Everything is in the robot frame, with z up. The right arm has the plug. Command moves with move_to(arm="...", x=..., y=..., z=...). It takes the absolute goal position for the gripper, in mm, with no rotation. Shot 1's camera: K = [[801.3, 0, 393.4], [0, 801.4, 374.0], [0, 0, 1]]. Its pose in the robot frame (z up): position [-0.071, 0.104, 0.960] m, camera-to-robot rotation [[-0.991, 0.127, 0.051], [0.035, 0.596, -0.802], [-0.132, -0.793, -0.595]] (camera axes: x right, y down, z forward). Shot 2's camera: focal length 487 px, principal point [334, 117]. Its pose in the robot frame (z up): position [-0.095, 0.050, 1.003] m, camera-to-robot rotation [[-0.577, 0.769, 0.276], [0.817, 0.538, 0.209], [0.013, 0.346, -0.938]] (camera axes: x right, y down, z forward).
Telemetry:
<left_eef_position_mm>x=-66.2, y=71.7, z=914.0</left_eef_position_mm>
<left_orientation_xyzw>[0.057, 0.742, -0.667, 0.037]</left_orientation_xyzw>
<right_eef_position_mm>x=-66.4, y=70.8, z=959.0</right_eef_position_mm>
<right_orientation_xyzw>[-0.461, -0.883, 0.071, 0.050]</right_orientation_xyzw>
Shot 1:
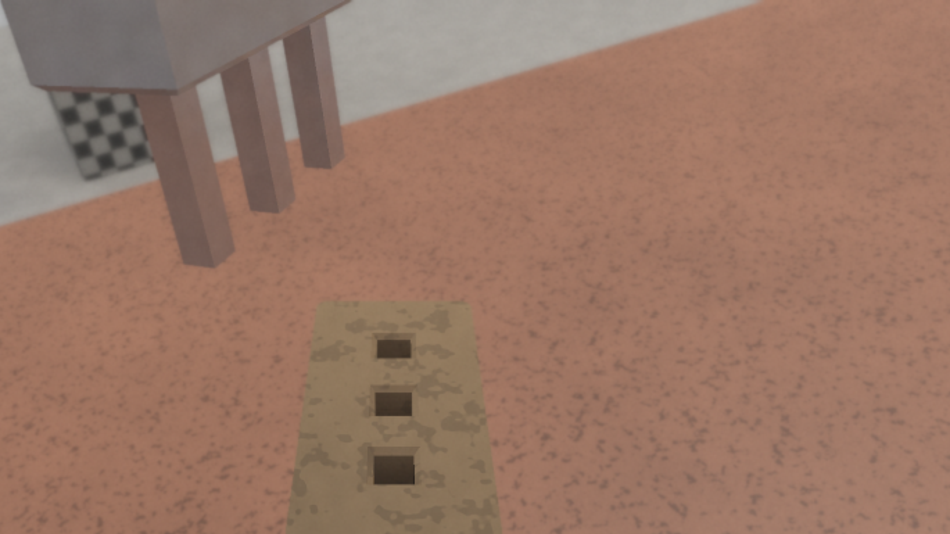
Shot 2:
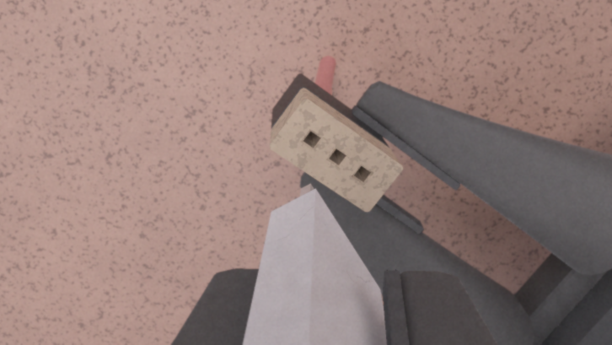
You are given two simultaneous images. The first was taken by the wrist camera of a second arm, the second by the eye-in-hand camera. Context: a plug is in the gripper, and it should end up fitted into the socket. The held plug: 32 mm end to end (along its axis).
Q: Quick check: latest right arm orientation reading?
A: [-0.461, -0.883, 0.071, 0.050]
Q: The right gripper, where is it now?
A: x=-66.4, y=70.8, z=959.0
